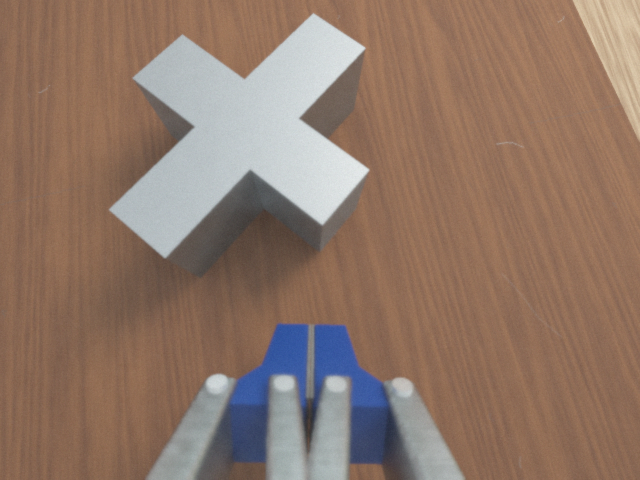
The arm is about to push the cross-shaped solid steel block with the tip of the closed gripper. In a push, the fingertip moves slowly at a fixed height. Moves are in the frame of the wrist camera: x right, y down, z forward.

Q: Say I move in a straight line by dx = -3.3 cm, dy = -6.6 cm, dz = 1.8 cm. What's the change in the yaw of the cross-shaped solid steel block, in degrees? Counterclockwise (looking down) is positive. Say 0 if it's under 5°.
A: -18
